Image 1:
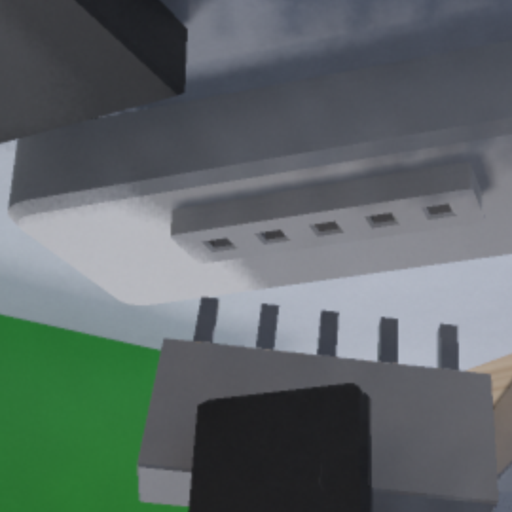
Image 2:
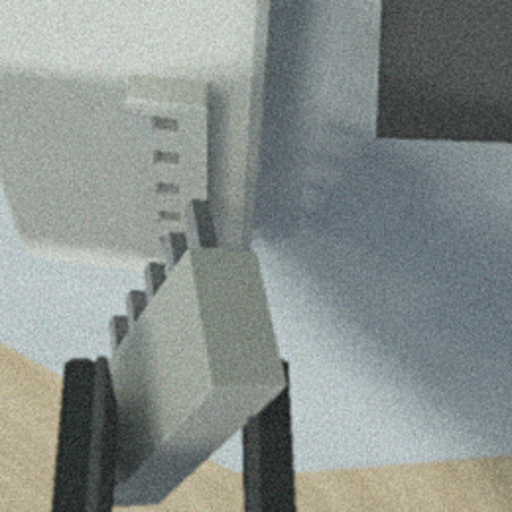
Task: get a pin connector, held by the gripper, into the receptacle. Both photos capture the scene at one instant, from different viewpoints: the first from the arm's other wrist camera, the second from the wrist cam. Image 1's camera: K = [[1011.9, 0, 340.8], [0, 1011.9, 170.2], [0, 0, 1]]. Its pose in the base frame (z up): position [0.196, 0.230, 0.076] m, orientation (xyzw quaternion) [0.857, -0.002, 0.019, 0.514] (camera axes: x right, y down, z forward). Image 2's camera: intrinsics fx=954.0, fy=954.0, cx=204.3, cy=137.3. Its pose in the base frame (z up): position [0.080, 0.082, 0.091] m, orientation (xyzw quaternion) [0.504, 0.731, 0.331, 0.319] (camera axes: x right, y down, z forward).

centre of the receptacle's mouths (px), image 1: [326, 228]
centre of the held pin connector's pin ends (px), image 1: [329, 316]
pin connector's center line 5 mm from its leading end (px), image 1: [327, 347]
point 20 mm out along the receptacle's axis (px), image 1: [331, 368]
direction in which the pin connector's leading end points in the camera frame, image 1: [0.05, -0.71, 0.70]
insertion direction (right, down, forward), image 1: [-0.03, -0.88, 0.47]
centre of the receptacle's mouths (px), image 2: [169, 190]
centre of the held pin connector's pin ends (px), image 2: [153, 266]
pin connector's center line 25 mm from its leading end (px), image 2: [180, 442]
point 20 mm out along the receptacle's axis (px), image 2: [146, 314]
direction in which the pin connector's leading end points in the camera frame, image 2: [-0.16, -0.80, 0.58]
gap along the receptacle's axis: 12.8 mm
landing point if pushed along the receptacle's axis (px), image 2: [168, 190]
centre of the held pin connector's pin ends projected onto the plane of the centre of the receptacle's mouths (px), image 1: [326, 229]
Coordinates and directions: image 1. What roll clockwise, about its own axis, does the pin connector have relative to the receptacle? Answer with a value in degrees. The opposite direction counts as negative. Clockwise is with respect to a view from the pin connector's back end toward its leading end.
22.5
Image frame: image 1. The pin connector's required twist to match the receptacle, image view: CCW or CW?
CCW
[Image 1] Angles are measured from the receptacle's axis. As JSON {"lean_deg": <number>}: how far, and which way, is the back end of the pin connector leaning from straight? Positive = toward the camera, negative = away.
{"lean_deg": 16.5}
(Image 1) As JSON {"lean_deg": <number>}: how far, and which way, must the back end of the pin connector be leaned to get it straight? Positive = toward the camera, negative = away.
{"lean_deg": -16.5}
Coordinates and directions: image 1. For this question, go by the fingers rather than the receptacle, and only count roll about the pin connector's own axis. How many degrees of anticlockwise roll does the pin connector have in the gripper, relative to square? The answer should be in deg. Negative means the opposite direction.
-22.5
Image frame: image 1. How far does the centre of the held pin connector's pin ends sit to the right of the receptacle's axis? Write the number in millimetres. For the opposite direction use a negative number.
0.0
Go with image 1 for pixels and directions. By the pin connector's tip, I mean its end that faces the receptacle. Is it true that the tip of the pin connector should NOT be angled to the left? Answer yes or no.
no
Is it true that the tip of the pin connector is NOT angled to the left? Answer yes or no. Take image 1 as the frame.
yes
